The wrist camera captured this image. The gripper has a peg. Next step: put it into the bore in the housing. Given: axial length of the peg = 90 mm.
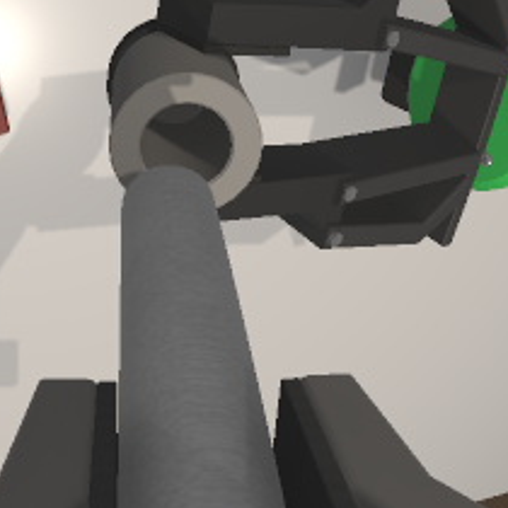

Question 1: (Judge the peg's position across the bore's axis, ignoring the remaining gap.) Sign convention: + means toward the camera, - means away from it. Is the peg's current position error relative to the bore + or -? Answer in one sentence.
The error is -.

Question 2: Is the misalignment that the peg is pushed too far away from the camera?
Yes

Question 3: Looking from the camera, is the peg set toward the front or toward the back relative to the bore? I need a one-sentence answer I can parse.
It is set toward the back.

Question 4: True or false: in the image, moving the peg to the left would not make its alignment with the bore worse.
False

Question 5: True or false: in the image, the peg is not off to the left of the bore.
False

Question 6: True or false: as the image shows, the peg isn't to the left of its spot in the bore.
False
